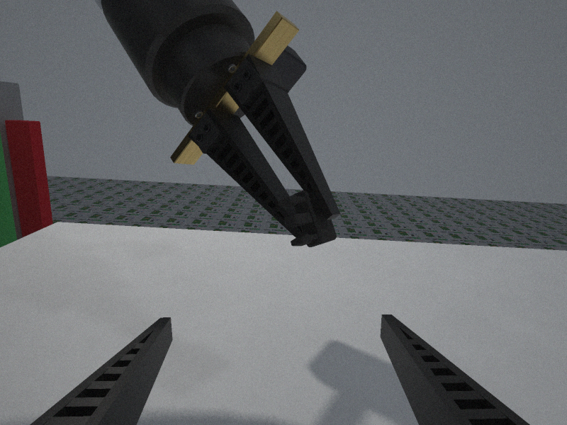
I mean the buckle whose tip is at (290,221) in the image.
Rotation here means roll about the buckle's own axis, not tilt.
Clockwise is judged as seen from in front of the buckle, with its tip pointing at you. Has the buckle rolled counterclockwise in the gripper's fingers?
no

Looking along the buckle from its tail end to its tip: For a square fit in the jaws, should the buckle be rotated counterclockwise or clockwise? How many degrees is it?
clockwise, 19.8°

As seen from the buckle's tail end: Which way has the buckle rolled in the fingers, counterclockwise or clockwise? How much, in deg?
counterclockwise, 19.8°

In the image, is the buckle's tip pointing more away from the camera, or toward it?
toward

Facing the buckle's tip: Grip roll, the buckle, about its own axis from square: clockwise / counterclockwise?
clockwise
